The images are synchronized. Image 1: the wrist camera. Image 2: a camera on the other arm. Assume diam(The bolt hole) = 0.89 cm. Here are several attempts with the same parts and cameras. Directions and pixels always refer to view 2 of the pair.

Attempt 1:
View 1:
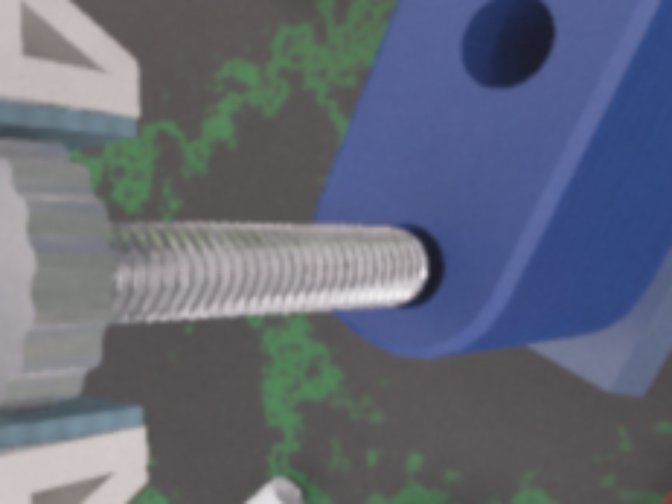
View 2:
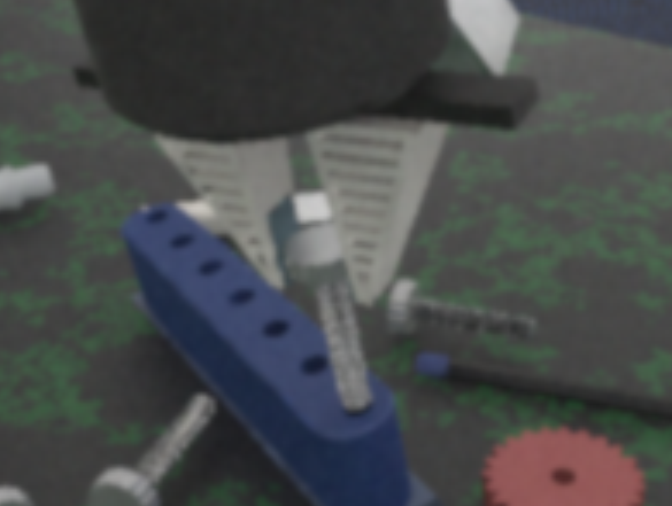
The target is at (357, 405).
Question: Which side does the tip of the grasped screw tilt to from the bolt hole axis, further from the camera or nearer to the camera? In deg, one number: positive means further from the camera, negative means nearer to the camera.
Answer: 0
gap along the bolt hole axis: 2.0 mm

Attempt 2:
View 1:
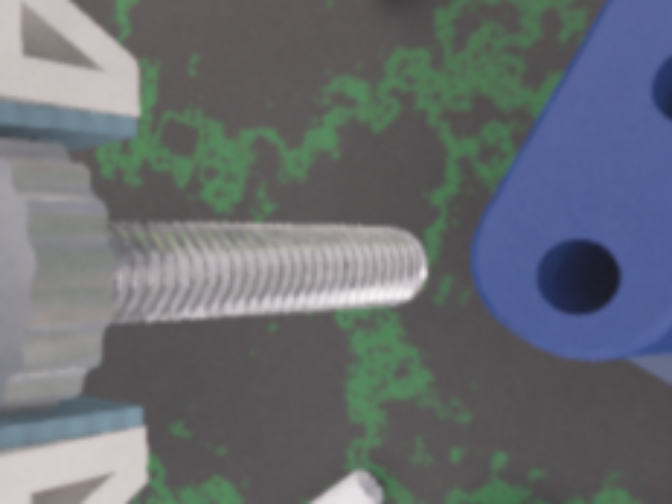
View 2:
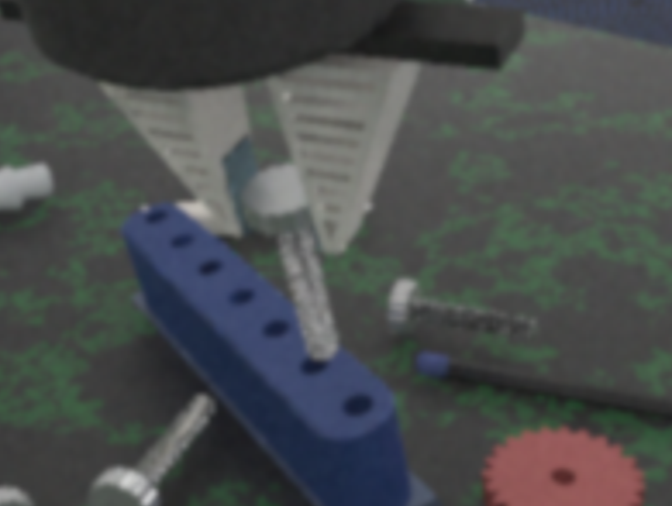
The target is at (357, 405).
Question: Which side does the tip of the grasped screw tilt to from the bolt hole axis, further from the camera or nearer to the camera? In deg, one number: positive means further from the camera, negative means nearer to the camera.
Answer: +6
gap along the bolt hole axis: 26.1 mm

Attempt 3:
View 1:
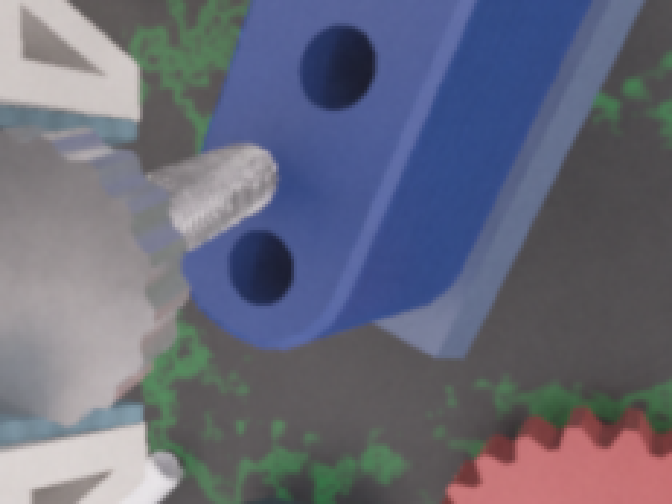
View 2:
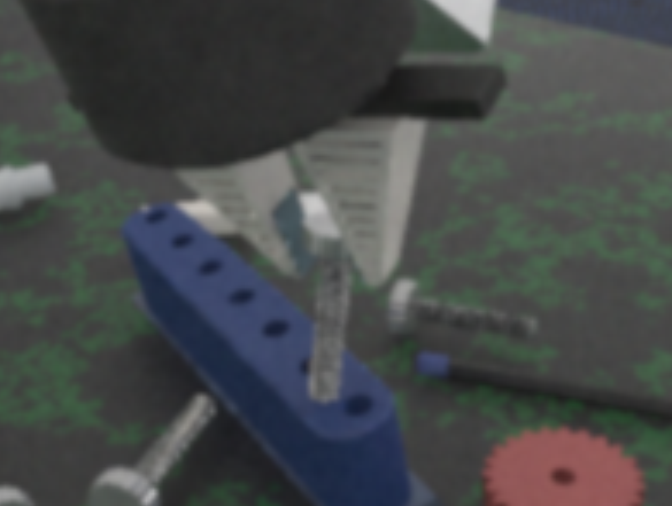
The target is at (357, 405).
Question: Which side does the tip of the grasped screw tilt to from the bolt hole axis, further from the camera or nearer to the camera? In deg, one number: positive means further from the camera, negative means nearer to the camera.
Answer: -7
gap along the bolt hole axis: 1.3 mm

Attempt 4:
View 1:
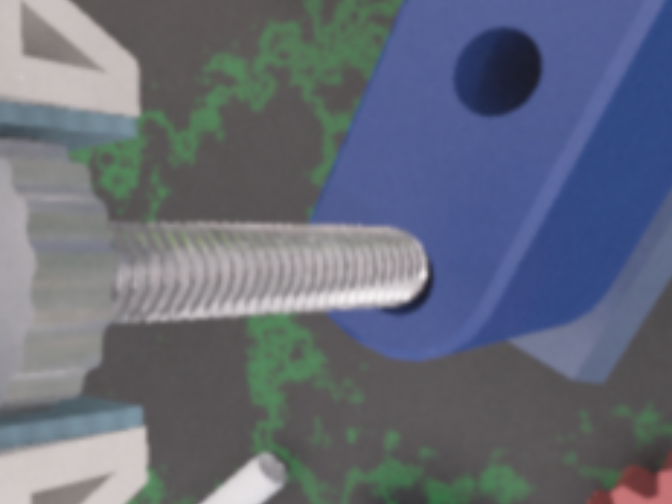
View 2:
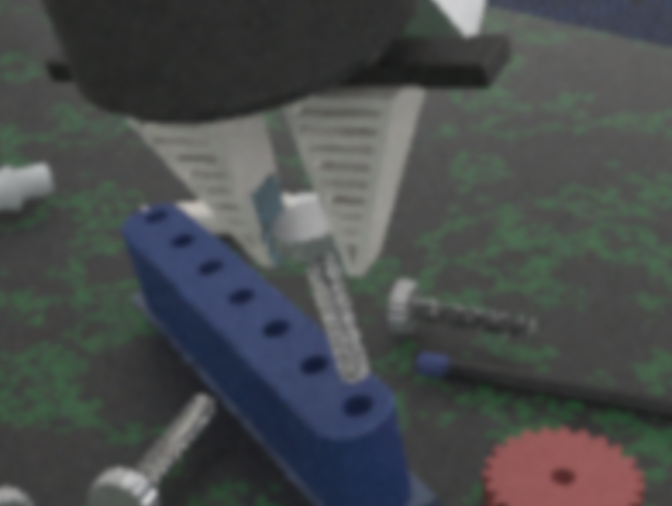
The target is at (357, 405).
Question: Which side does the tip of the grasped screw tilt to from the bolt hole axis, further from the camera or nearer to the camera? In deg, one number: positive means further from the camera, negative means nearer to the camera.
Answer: +1
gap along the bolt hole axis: 7.5 mm

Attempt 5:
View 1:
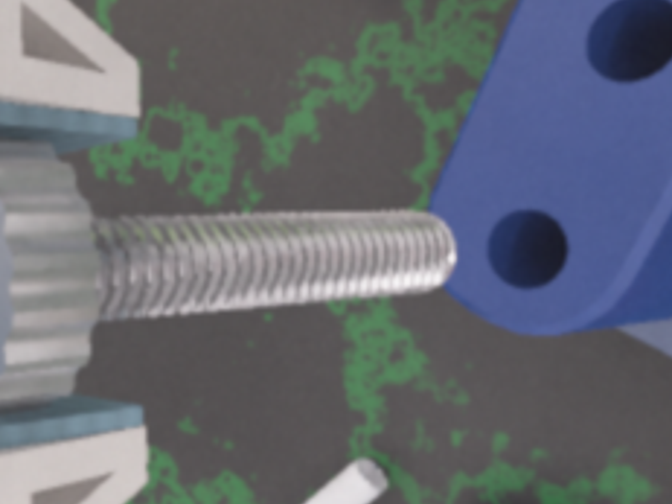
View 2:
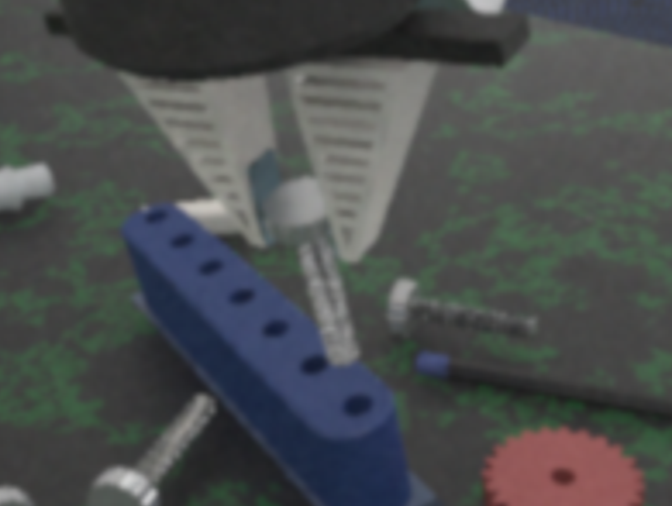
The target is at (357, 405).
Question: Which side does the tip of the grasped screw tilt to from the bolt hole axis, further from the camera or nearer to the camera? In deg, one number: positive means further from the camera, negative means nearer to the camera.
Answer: +5
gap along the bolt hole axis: 18.2 mm
